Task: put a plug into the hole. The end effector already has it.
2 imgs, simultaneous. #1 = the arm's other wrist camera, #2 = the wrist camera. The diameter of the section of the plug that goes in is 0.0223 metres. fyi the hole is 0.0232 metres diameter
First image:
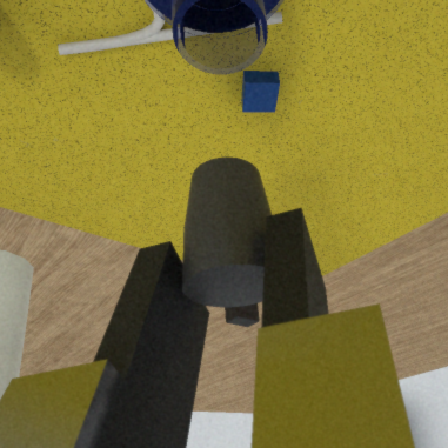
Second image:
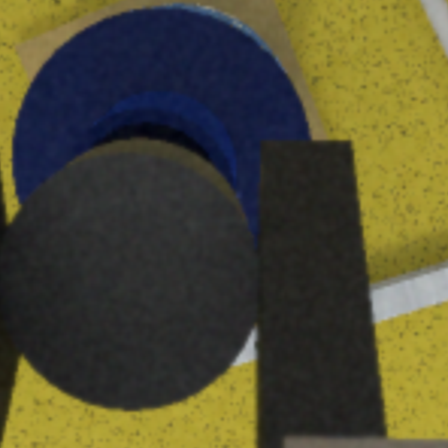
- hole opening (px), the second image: [147, 197]
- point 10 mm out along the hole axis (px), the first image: [223, 58]
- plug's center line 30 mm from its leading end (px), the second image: [129, 283]

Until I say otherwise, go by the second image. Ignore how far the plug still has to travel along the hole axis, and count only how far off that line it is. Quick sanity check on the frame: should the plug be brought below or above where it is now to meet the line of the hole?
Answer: Below

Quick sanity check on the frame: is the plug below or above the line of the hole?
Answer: Above
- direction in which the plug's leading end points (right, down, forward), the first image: [-0.10, -0.90, 0.42]
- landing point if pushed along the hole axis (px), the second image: [172, 161]
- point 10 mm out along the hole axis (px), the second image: [142, 209]
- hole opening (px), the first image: [220, 34]
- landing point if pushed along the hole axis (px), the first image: [215, 54]
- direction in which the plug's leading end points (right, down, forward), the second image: [0.00, -0.23, 0.97]
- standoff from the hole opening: 47.2 mm
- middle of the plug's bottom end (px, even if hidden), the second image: [150, 219]
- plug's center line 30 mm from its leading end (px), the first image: [233, 284]
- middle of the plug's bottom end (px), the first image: [226, 180]

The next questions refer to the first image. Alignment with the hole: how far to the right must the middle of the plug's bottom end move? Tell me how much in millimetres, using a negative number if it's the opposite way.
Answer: 2.0

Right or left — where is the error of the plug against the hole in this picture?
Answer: Left

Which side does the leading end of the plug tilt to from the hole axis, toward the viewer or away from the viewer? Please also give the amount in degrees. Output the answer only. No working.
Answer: 0°

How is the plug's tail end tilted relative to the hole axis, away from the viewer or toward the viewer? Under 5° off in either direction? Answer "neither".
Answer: neither
